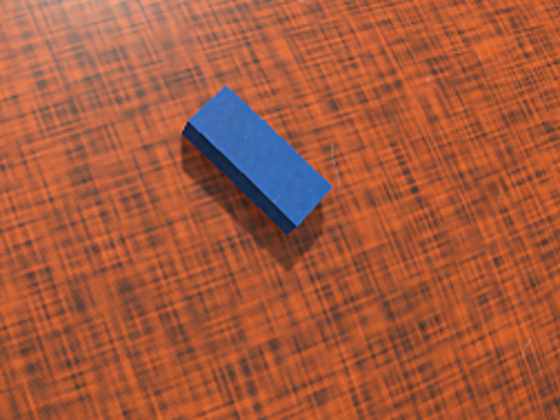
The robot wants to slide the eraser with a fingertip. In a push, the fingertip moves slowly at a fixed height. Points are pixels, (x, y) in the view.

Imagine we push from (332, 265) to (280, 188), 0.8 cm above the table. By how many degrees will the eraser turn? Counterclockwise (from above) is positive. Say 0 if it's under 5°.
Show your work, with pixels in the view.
In the view, it goes mostly up.
The center of mass is at (256, 159).
The push's line passes through the center of mass.
Pushing up, through the center of mass, slides it with almost no turn.
Answer: 0
